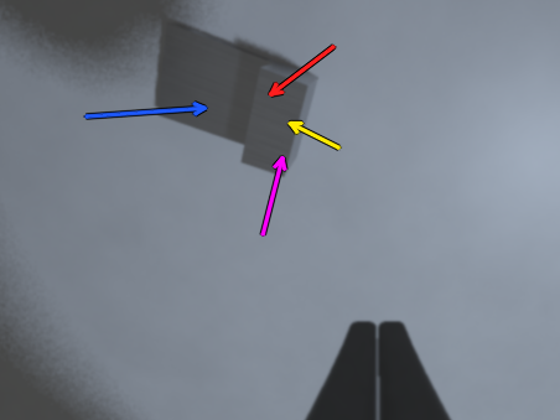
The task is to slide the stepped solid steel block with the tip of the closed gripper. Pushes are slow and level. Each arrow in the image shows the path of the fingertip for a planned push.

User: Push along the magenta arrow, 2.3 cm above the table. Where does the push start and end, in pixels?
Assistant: From (263, 234) to (282, 158)

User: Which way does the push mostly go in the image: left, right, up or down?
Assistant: up

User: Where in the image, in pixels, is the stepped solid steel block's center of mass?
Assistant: (254, 105)

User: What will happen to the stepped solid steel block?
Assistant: It slides, and turns counterclockwise by about 15° (seen from above).
